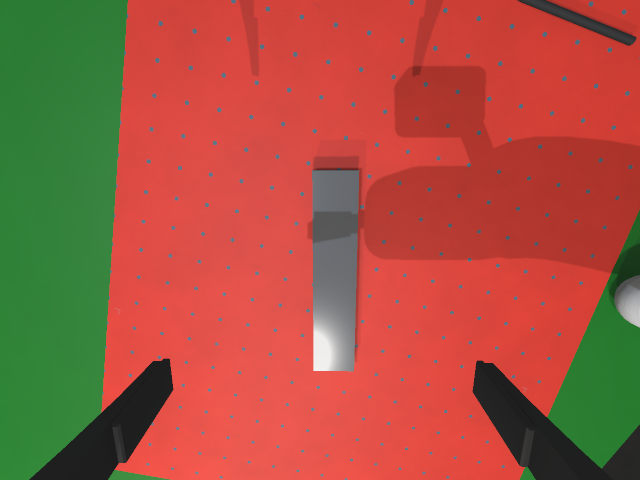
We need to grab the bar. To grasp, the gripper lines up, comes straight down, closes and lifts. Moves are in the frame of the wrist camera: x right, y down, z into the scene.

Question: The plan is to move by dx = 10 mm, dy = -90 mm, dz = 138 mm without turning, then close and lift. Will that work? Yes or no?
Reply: Yes

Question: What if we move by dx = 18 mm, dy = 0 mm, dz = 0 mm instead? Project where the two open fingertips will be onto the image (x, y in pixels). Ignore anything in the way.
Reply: [227, 373] and [529, 375]

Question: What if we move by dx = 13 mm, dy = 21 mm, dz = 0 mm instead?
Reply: [213, 441] and [516, 443]

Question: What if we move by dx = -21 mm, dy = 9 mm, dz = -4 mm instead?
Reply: [97, 410] and [411, 413]

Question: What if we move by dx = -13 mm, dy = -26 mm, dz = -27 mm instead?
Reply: [67, 311] and [471, 313]

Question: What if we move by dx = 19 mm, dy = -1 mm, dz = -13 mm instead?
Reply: [220, 387] and [564, 390]

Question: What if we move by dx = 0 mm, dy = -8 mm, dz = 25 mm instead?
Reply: [200, 328] and [444, 329]
